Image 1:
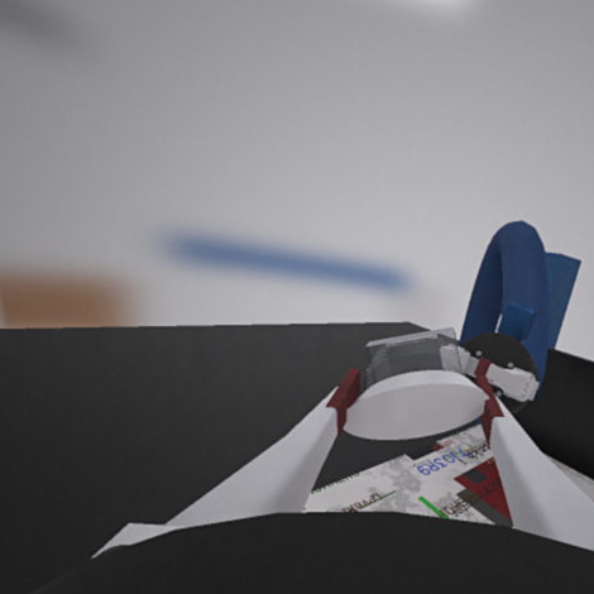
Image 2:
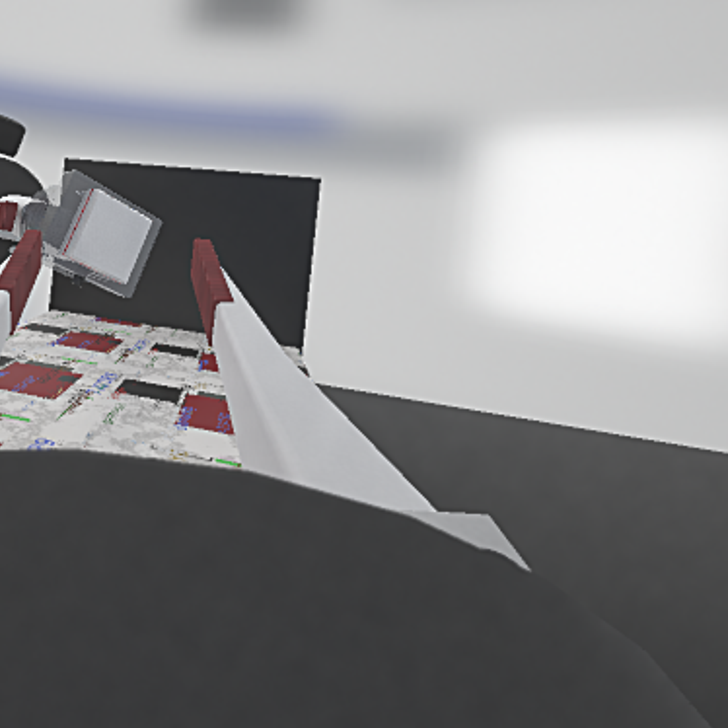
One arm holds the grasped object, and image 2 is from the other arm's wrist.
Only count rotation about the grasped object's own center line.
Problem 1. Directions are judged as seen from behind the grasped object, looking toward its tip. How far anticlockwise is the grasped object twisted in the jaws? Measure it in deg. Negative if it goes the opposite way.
13

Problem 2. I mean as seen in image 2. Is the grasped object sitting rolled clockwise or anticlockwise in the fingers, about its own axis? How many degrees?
13 deg clockwise

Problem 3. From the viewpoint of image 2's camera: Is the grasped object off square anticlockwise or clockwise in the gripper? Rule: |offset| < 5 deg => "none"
clockwise
